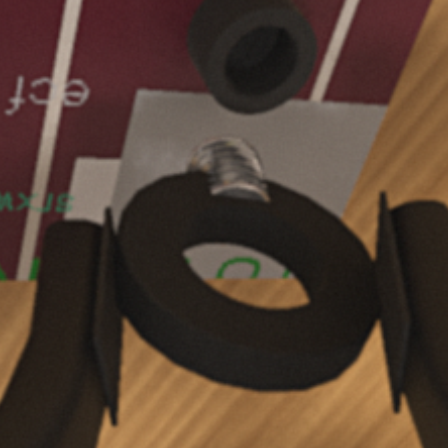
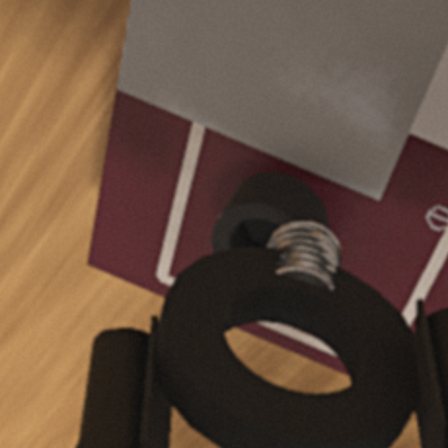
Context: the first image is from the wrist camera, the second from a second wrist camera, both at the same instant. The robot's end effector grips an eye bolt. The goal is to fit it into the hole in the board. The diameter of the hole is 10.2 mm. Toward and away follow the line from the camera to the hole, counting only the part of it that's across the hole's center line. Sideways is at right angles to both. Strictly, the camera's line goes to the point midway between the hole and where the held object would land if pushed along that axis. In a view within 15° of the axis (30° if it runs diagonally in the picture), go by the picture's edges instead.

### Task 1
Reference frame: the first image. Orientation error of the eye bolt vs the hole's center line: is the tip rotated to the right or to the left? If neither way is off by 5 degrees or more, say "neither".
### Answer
right

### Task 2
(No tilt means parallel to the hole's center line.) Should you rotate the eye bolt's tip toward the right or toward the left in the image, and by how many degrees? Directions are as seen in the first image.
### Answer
Toward the left, 10°

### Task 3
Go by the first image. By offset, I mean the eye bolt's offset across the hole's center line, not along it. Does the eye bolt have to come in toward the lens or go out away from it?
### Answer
in

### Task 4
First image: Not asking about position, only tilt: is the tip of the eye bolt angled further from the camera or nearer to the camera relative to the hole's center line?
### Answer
further

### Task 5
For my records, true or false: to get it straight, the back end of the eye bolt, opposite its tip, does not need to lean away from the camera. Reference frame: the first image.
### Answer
False

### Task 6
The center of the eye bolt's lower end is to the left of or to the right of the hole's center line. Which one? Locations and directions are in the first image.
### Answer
left

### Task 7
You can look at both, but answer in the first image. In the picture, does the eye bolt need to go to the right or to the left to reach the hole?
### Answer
It needs to go to the right.
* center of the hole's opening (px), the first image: [262, 63]
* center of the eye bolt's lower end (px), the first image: [221, 166]
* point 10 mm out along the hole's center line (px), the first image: [290, 104]
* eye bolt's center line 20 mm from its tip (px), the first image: [246, 269]
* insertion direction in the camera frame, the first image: [-0.31, -0.71, 0.63]
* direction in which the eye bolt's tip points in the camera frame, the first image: [-0.13, -0.74, 0.66]
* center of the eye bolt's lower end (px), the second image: [304, 250]
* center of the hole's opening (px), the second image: [262, 250]
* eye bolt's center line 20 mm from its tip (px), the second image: [290, 350]
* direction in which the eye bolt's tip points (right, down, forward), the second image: [0.12, -0.74, 0.66]
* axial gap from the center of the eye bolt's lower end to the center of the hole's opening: 9.0 mm
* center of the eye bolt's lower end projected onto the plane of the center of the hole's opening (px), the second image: [322, 212]
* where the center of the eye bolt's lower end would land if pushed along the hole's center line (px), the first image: [200, 127]
